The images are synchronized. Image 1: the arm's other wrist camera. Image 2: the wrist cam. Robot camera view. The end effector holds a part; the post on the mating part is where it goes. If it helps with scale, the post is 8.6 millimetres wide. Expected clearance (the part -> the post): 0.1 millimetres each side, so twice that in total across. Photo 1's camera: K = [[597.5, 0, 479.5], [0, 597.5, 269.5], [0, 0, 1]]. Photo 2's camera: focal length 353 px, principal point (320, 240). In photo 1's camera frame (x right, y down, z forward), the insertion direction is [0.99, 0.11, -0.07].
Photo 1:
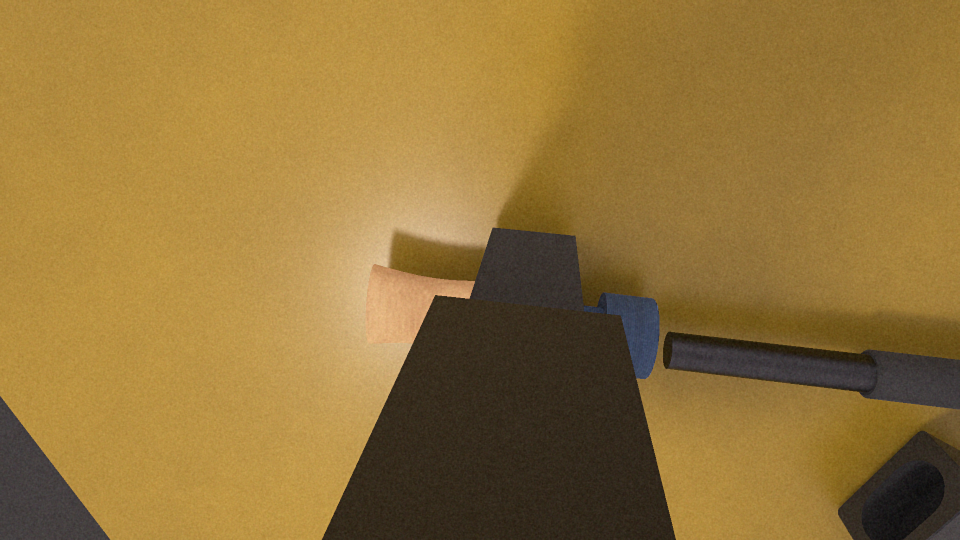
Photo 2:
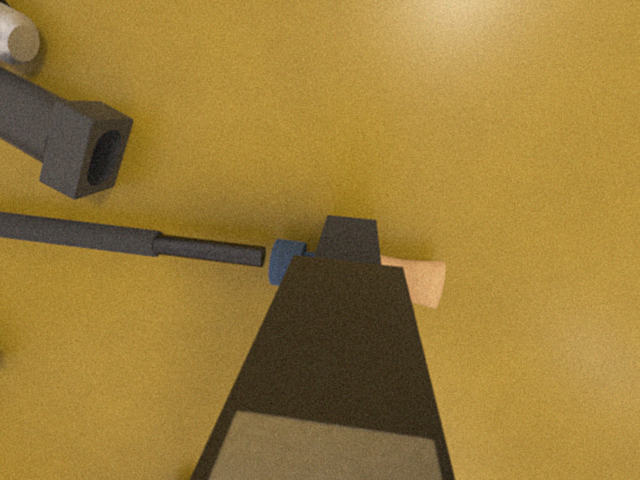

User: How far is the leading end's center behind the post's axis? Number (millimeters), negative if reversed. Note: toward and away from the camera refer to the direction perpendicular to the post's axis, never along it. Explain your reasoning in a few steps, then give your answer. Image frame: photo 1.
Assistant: Photo 1: leading end at (648, 338), post at (667, 350)
Photo 2: leading end at (274, 261), post at (263, 257)
Let g be the gap along the axis, d the offset away from photo 1's camera, and s the offset downward in photo 1
s ≈ -2.1 mm
In photo 1 it looks 4.3 mm out along the axis: 0.97 g + 0.24 d = 4.3
In photo 2 it looks 1.3 mm across the axis (down is positive): -0.79 d - 0.62 s = 1.3
Solving: g = 4.4 mm, d = 0.0 mm
Answer: 0.0

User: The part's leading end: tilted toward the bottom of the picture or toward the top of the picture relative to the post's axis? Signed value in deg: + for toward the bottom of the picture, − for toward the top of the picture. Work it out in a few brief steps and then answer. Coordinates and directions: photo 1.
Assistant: Leading end at (648, 338)
50 mm back along its center line: (436, 312)
If it were straight, that would be at (436, 313)
The difference has a component of 1.4 px toward the top of the picture
At about 4.22 px/mm, that's 1.4 / 4.22 = 0.3 mm
Its back end leans asin(0.3 / 50) = 0° that way
Answer: 0

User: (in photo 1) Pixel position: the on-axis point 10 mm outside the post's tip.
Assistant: (624, 344)

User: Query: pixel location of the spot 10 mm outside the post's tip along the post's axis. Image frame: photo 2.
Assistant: (287, 260)

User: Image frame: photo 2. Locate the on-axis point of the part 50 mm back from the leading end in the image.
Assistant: (398, 279)

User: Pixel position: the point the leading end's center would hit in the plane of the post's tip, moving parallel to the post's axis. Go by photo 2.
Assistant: (263, 260)

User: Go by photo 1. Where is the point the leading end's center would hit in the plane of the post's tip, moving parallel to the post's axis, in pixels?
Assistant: (668, 340)

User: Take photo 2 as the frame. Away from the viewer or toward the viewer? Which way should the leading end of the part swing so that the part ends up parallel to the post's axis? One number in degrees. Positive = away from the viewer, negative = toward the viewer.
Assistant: 0

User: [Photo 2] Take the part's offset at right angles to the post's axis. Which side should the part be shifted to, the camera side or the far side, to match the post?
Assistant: The camera side, 1.7 mm.
